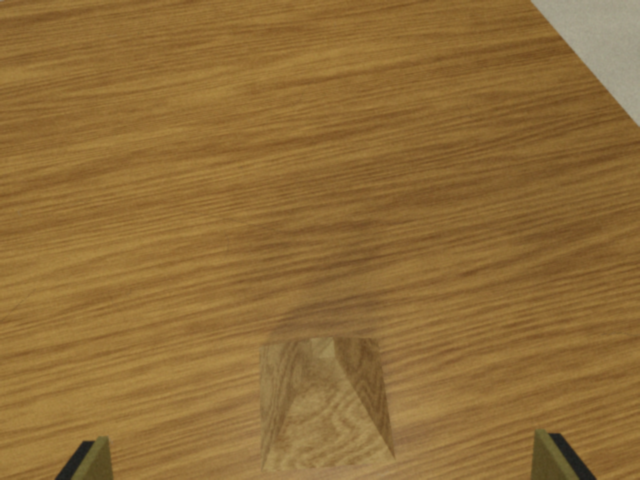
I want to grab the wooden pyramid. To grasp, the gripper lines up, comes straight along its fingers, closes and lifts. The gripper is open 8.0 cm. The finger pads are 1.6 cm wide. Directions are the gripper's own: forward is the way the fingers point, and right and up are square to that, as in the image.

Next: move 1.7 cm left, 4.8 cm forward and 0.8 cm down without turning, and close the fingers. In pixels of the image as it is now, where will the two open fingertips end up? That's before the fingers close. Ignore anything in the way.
(115, 383) and (402, 378)

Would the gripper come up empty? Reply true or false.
false
